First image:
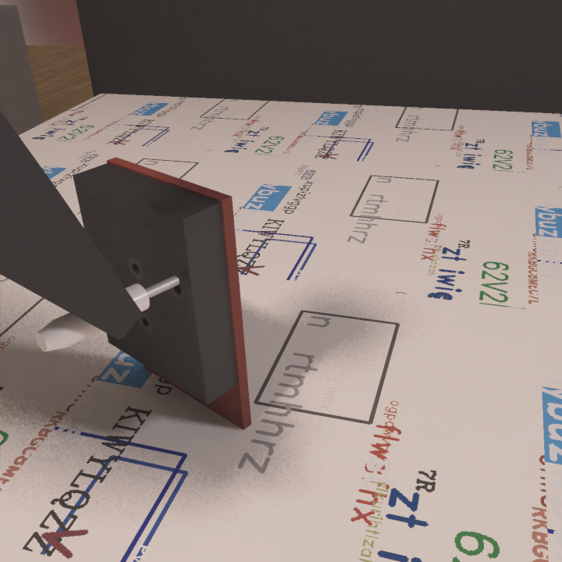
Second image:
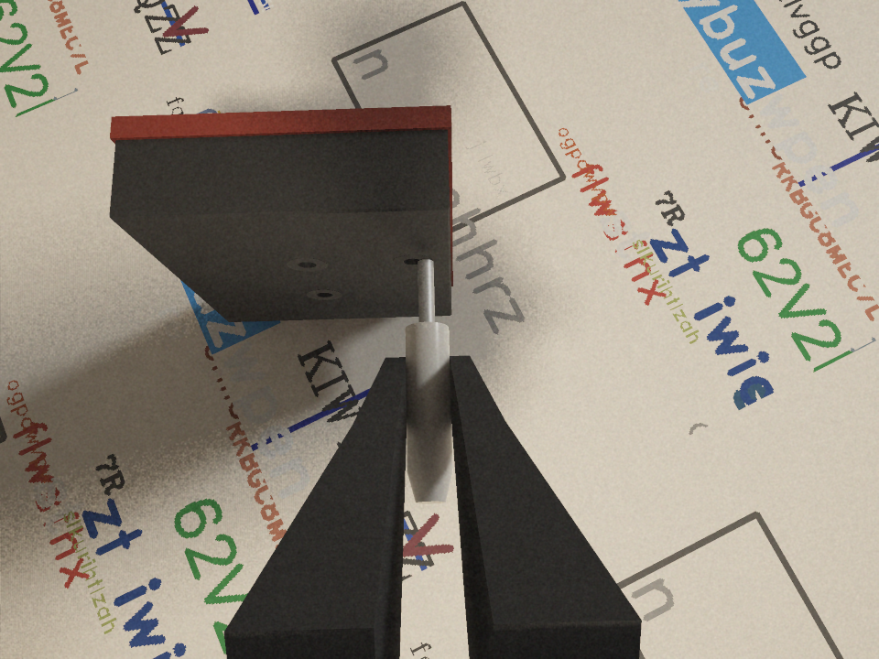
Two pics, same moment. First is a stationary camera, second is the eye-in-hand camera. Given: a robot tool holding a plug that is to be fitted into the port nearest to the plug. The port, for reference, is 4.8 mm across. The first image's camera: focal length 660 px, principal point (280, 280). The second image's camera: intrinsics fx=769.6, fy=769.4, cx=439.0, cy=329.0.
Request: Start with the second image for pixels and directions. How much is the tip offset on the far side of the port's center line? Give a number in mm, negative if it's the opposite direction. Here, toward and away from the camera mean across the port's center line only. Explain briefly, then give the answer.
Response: The second image: tip at (425, 260), port at (412, 261)
The first image: tip at (177, 279), port at (177, 289)
Let g be the gap along the axis, d the offset away from the second image's camera, and s the offset to the right in the second image
s ≈ 3.3 mm
In the second image it looks -0.3 mm out along the axis: 0.95 g + 0.33 d = -0.3
In the first image it looks -3.3 mm across the axis (down is positive): 0.78 d + 0.62 s = -3.3
Solving: g = 2.1 mm, d = -6.9 mm
Final answer: -6.9
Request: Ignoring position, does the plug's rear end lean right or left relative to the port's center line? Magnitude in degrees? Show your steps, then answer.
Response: Tip at (425, 260)
50 mm back along its center line: (429, 459)
If it were straight, that would be at (430, 460)
The difference has a component of 0.3 px left
At about 4.27 px/mm, that's 0.3 / 4.27 = 0.1 mm
Its rear end leans asin(0.1 / 50) = 0° that way
Final answer: 0°
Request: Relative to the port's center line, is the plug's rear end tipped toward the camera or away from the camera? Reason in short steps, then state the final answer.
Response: If it were straight, the plug would be seen about 71° from end-on
It's seen about 68° from end-on
Its rear end leans 71 - 68 = 3° toward the camera, so its tip points away from the camera
Final answer: toward
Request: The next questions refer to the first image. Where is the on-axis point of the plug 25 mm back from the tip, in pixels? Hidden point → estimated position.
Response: (125, 303)
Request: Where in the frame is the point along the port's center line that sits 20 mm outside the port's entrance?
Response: (138, 310)
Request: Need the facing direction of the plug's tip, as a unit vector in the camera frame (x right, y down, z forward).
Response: [0.67, -0.35, 0.65]
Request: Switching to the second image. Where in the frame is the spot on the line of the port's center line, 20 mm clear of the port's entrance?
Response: (414, 336)
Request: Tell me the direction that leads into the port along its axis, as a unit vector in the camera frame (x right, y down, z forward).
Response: [-0.03, -0.97, 0.24]
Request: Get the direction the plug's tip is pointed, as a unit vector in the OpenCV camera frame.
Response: [-0.02, -0.96, 0.29]
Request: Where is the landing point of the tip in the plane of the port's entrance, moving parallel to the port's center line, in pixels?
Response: (425, 252)
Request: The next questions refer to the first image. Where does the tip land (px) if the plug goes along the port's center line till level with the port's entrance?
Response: (181, 277)
